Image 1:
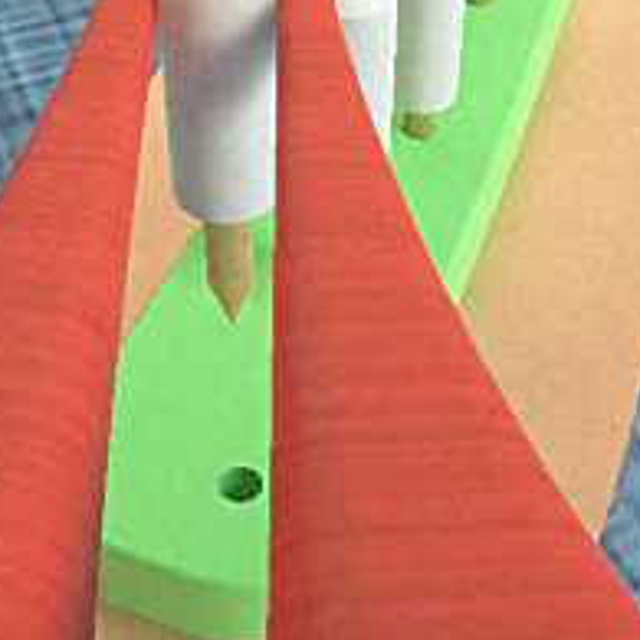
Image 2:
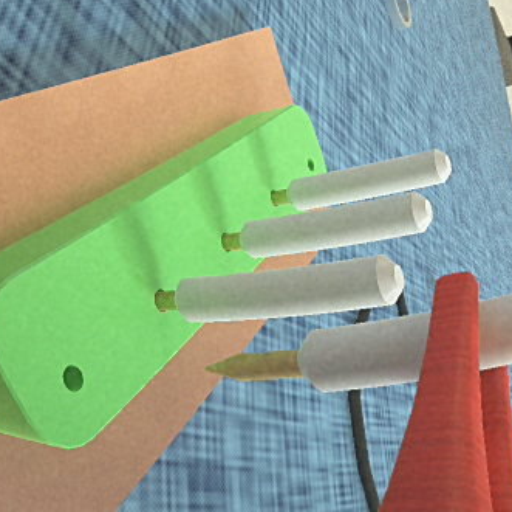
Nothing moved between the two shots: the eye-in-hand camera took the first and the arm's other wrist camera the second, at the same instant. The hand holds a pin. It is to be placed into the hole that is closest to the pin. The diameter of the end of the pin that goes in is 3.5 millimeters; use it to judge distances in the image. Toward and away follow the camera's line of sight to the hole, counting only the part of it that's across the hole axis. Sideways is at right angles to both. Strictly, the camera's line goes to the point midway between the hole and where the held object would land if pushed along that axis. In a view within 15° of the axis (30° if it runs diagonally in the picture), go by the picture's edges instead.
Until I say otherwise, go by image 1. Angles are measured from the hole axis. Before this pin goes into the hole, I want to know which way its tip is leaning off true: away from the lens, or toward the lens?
Toward the lens
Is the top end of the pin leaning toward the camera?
No
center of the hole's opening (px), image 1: (240, 484)
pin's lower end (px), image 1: (232, 319)
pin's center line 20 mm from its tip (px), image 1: (224, 149)
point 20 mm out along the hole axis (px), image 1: (233, 368)
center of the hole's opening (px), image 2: (73, 378)
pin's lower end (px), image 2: (205, 368)
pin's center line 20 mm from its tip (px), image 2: (350, 357)
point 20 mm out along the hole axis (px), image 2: (181, 387)
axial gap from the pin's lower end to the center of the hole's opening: 23 mm
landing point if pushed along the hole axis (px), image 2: (80, 362)
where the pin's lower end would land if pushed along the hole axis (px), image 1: (240, 458)
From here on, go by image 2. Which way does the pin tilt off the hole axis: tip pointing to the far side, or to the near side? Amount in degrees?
1° to the near side
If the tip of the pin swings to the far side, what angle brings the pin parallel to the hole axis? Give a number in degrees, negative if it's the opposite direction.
1
